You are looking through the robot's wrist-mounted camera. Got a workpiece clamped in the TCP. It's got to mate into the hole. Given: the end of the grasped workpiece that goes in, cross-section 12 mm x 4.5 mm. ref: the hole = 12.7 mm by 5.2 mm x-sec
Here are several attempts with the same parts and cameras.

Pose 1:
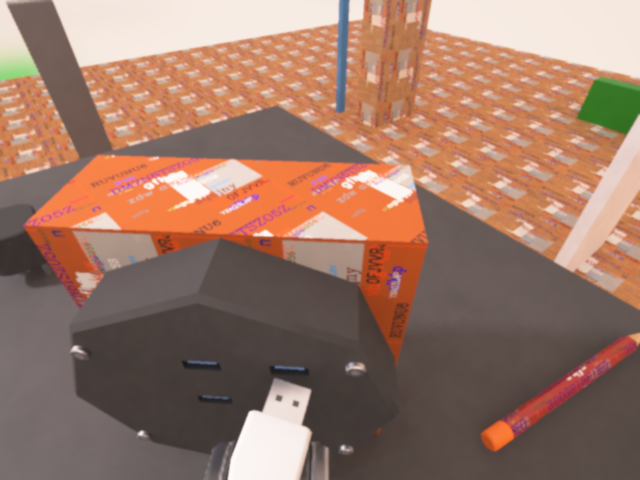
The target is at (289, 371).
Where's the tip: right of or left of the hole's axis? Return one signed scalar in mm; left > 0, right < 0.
-1.6
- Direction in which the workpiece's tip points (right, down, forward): [0.25, -0.65, 0.72]
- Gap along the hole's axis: 5.1 mm

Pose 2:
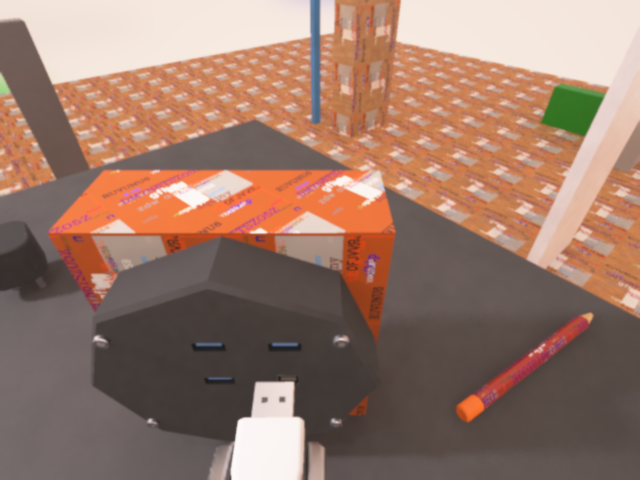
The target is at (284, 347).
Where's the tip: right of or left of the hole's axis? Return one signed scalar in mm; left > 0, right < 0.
2.1
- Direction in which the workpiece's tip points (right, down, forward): [-0.01, -0.66, 0.75]
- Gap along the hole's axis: 21.7 mm

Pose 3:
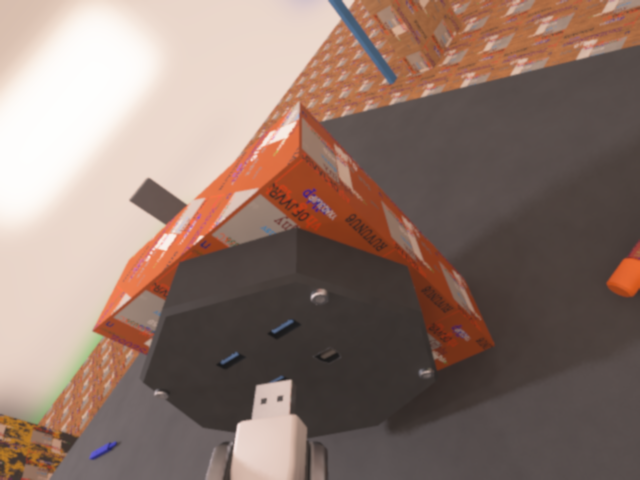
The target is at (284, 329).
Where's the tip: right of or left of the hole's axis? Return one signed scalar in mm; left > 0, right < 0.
1.7
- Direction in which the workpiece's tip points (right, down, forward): [0.00, -0.65, 0.76]
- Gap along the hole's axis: 19.9 mm

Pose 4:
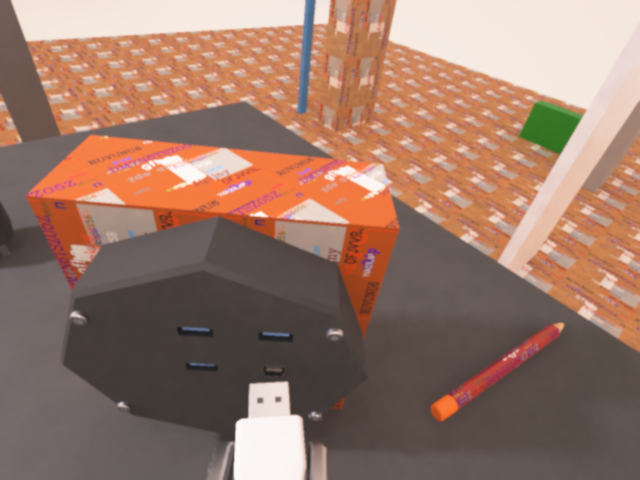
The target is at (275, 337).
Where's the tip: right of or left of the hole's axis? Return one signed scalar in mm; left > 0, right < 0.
0.6
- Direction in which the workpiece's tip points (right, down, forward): [-0.12, -0.64, 0.76]
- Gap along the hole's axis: 21.1 mm

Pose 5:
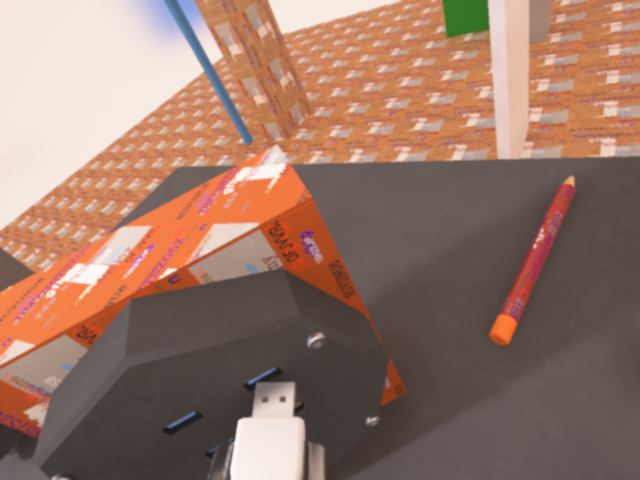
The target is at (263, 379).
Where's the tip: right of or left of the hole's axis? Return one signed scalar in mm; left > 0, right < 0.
-3.5
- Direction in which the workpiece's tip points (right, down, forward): [0.00, -0.65, 0.76]
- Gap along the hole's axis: 3.4 mm

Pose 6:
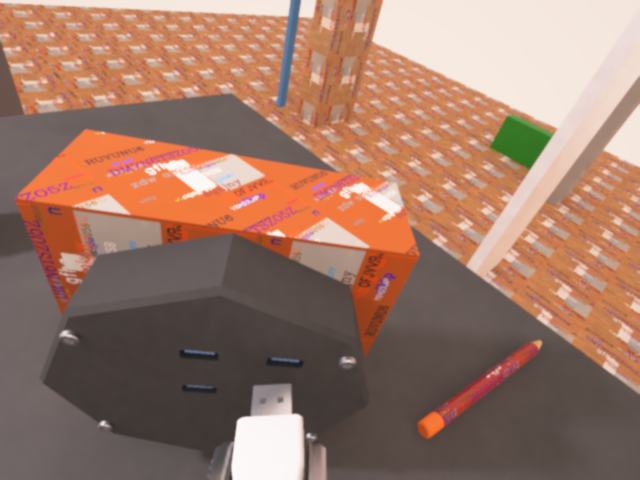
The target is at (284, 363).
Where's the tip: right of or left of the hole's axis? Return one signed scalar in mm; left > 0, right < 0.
3.4
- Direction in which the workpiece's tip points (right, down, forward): [-0.06, -0.55, 0.83]
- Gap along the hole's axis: 10.7 mm

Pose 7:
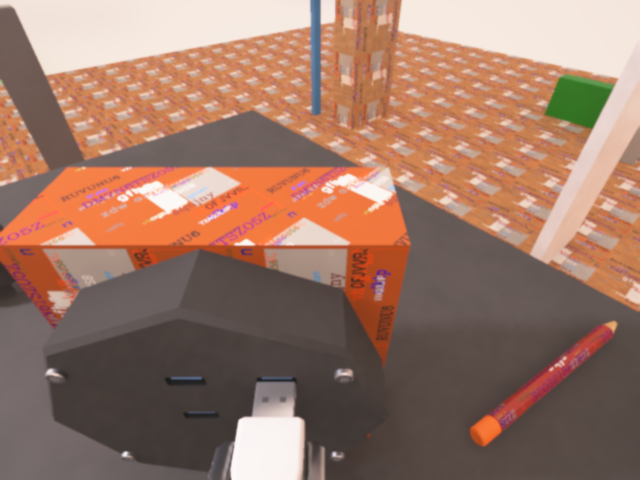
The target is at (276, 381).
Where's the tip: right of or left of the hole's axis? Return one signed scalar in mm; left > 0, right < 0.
0.0
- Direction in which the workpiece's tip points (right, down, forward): [0.00, -0.65, 0.76]
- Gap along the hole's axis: 1.2 mm

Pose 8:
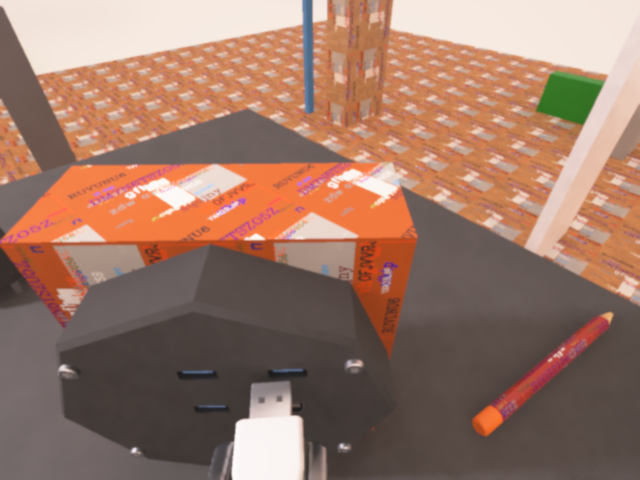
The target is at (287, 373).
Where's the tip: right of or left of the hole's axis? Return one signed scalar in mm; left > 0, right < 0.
4.8
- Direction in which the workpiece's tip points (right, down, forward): [-0.07, -0.66, 0.75]
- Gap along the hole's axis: 3.8 mm
